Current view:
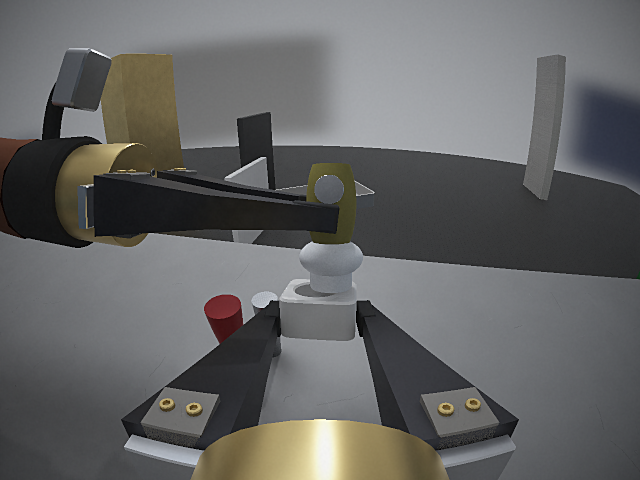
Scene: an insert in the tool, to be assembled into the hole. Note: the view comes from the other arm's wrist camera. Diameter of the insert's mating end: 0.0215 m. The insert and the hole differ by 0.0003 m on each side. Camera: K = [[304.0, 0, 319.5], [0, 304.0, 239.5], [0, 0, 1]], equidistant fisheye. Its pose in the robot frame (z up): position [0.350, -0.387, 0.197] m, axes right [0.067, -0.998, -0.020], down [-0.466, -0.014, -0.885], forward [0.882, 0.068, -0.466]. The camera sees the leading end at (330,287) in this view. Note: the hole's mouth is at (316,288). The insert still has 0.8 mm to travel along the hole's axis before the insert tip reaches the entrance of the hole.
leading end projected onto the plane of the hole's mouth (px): (330,288)
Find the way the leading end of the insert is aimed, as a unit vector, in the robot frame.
[-0.34, -0.01, -0.94]
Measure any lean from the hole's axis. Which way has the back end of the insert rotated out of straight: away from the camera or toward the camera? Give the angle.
Away from the camera, 3°
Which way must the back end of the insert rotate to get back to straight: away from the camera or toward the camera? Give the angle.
Toward the camera, 3°
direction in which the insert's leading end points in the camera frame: [0.00, 0.99, 0.14]
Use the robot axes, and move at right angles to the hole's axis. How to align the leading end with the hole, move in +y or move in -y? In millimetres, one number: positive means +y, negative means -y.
+7.5
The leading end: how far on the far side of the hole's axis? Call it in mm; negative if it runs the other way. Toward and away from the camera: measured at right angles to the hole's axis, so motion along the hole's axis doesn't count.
+0.5
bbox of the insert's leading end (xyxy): [311, 281, 350, 293]
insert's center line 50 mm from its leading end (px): (331,188)
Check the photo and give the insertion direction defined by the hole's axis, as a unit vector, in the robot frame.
[-0.30, 0.00, -0.96]
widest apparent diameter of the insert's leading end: 40 px
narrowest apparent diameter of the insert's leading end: 11 px
